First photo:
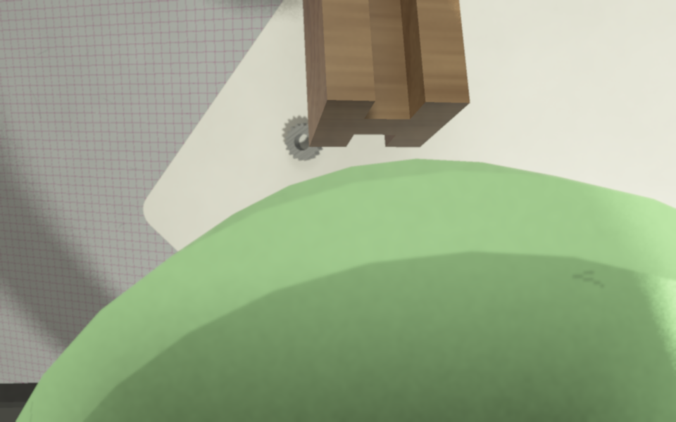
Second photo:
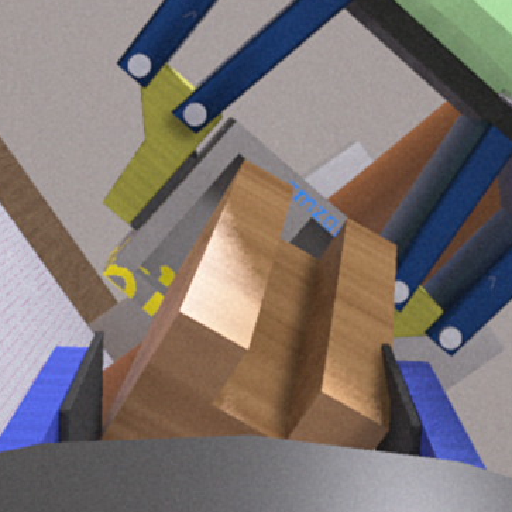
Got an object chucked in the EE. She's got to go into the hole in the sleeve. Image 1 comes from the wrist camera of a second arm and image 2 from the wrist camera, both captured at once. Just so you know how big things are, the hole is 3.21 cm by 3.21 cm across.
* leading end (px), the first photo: (381, 127)
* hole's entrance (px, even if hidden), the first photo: (379, 247)
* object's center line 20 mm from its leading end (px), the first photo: (375, 46)
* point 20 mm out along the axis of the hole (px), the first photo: (378, 169)
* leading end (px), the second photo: (278, 267)
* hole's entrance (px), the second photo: (246, 263)
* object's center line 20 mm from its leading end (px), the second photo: (262, 327)
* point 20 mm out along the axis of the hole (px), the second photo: (254, 282)
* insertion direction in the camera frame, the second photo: [-0.07, -0.04, 1.00]
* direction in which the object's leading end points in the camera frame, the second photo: [0.16, -0.33, 0.93]
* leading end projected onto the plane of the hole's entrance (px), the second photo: (262, 240)
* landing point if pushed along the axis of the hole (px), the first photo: (383, 254)
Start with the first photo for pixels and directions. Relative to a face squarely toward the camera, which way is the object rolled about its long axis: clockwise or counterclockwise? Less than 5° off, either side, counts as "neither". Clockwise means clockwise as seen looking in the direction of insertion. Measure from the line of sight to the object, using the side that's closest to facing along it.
counterclockwise
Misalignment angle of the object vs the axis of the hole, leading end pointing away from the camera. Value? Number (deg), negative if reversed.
-21.7
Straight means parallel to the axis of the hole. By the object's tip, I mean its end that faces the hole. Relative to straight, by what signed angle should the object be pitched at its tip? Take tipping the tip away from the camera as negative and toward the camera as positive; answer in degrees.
-21.7°
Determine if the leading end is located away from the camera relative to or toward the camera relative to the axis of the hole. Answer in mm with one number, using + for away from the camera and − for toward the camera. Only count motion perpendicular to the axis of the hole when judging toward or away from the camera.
-5.7
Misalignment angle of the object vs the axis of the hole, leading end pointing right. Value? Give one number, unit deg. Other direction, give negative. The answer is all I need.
+2.9
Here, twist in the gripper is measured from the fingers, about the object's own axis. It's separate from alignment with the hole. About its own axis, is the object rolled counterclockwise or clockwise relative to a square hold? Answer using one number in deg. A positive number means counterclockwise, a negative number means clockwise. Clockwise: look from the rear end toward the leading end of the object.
-26.3
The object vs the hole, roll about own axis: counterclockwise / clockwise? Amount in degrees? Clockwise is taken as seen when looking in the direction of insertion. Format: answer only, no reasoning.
12.1° counterclockwise
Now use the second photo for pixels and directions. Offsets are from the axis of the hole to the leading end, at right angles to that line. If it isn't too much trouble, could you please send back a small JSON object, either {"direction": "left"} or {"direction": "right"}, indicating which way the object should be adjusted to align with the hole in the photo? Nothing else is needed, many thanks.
{"direction": "left"}
